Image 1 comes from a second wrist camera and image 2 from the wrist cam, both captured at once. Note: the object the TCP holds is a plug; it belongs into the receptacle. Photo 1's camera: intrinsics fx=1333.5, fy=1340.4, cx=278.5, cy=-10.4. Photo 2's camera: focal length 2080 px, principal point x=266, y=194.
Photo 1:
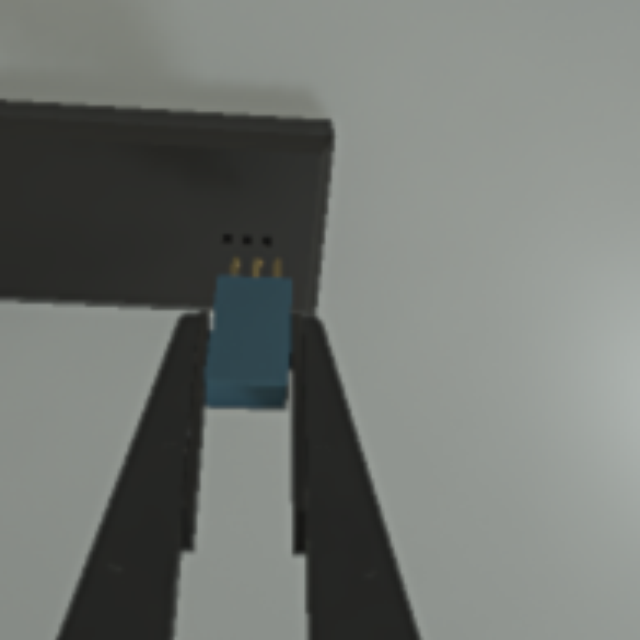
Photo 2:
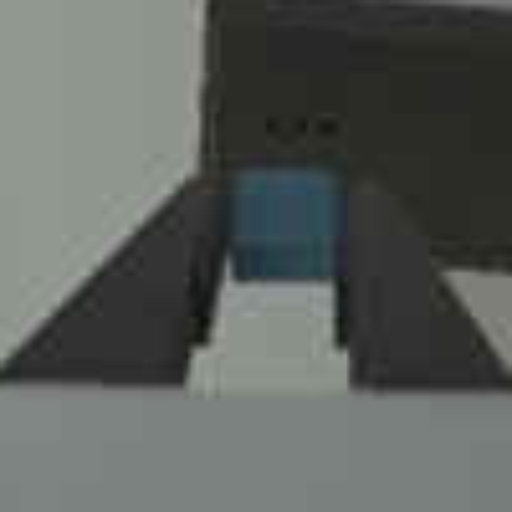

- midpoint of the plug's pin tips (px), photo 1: x=257, y=261
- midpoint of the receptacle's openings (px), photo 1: x=246, y=240
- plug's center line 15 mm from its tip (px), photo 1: x=251, y=333
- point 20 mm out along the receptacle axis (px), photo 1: x=252, y=324
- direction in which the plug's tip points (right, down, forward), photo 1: [0.03, -0.34, 0.94]
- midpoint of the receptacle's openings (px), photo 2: x=301, y=128
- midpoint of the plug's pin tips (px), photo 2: x=284, y=169
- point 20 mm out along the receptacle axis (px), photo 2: x=283, y=201
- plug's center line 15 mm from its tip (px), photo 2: x=283, y=220
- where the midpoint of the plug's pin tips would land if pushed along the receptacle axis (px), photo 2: x=292, y=141
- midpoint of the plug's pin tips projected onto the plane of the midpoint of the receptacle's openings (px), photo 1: x=254, y=230
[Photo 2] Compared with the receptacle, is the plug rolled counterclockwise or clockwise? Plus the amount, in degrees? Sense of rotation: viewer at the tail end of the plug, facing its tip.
counterclockwise, 3 deg
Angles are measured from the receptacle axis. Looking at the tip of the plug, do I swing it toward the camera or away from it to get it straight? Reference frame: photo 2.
Toward
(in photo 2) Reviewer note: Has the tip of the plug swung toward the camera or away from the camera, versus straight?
The tip has swung 4° away from the camera.
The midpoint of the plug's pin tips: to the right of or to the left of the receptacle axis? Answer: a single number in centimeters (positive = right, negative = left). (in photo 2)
-0.06
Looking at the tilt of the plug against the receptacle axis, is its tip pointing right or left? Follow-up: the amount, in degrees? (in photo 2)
left, 4 deg
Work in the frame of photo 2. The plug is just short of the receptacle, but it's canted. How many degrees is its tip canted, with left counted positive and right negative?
+4°
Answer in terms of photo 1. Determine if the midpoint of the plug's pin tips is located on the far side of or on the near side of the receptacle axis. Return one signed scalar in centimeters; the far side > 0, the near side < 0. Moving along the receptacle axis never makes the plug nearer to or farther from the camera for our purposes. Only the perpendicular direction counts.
-0.13
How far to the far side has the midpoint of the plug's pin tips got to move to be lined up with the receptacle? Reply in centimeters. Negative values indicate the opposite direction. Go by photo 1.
+0.13
